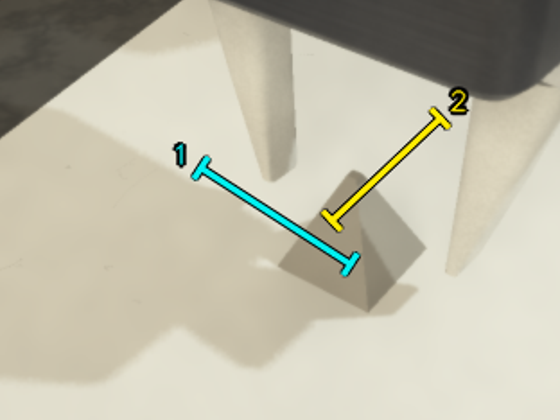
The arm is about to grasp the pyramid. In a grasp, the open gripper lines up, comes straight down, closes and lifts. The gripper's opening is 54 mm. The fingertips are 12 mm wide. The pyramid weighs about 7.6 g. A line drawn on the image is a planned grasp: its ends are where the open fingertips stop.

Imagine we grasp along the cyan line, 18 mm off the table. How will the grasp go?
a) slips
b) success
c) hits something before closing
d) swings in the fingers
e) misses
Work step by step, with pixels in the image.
Open fingertips: [201, 168] and [350, 264]
Way in: clear.
Between the pads: nothing. They close 4 mm to the side of it.
Answer: e
